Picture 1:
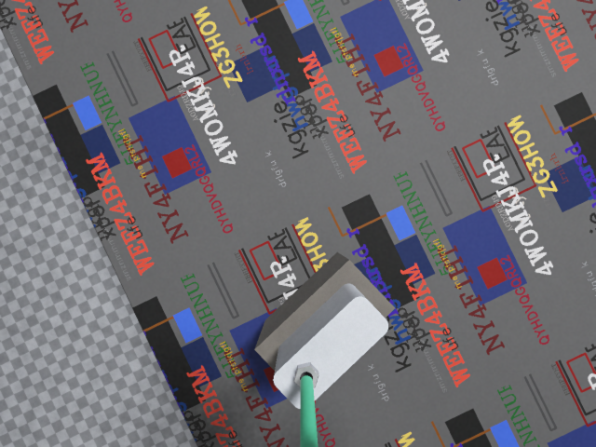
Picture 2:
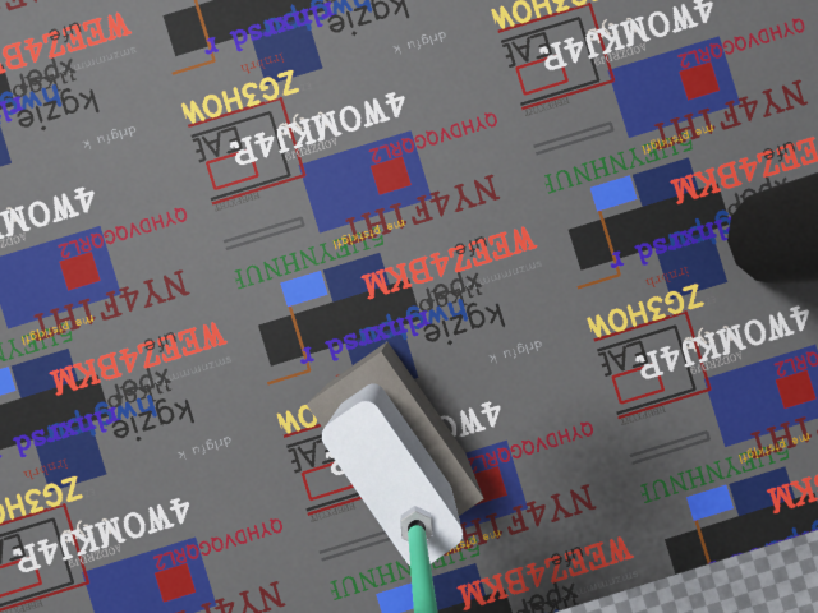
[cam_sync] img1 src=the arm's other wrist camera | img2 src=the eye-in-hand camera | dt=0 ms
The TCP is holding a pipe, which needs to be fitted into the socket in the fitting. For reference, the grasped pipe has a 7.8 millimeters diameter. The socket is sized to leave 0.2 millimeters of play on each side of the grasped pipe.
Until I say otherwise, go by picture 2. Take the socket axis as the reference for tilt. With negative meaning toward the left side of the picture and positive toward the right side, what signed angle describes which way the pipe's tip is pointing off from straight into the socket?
-2°
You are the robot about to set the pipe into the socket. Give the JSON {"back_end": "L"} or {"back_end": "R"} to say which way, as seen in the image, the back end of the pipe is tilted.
{"back_end": "R"}
